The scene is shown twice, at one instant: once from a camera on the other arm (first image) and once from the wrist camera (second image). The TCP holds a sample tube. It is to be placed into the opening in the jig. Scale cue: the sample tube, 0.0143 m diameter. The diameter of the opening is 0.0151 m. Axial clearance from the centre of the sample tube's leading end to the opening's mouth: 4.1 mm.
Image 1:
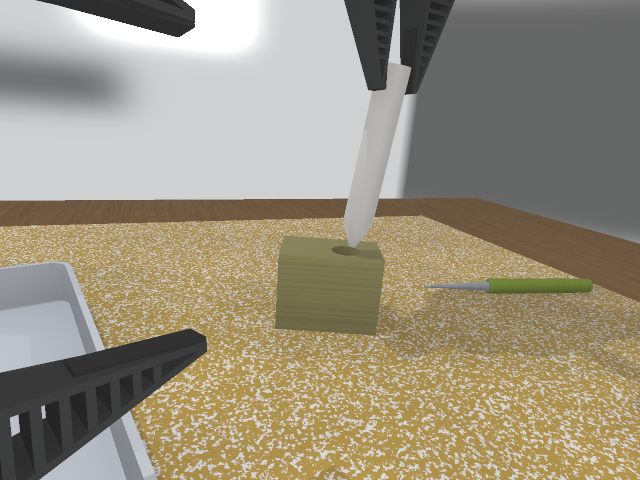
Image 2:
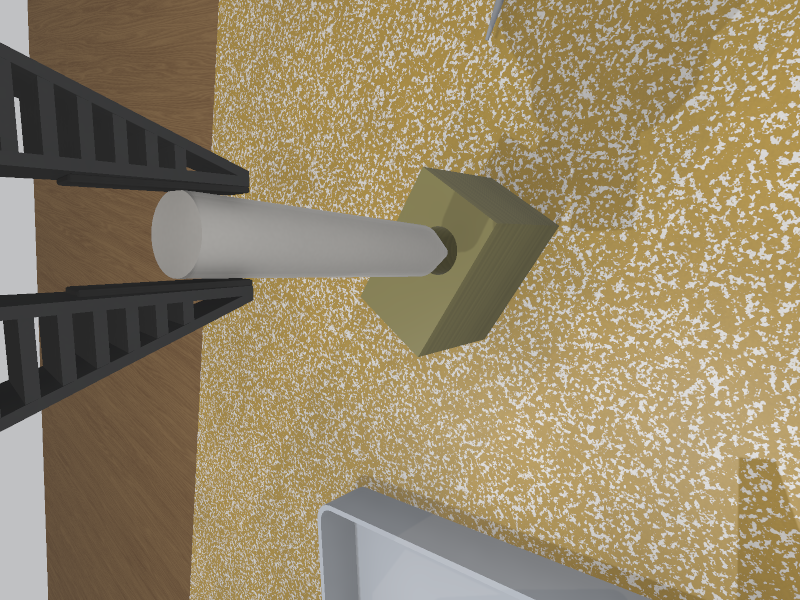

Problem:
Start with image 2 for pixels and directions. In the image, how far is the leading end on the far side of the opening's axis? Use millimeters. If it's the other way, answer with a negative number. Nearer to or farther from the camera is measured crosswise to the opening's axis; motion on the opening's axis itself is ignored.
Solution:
-5

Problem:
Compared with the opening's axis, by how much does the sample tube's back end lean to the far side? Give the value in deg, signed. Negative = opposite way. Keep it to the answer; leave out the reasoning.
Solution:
-7

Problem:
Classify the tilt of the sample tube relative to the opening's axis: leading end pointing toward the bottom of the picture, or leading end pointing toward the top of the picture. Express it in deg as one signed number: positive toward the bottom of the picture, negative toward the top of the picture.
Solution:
3
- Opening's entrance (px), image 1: (345, 250)
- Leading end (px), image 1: (352, 246)
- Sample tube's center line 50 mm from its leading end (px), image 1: (375, 146)
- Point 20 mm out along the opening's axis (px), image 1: (349, 212)
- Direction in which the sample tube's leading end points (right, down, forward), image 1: [-0.19, 0.92, 0.35]
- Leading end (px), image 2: (442, 252)
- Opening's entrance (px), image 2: (437, 250)
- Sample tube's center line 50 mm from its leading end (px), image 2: (326, 244)
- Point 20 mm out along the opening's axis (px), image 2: (393, 251)
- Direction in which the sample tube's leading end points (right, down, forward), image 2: [0.57, -0.04, 0.82]
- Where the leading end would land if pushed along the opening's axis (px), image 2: (450, 252)
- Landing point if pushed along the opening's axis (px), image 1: (351, 253)

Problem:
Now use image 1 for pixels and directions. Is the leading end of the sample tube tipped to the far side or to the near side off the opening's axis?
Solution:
Far side

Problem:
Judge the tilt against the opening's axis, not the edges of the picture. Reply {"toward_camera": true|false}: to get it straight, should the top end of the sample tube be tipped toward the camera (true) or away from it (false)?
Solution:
{"toward_camera": false}
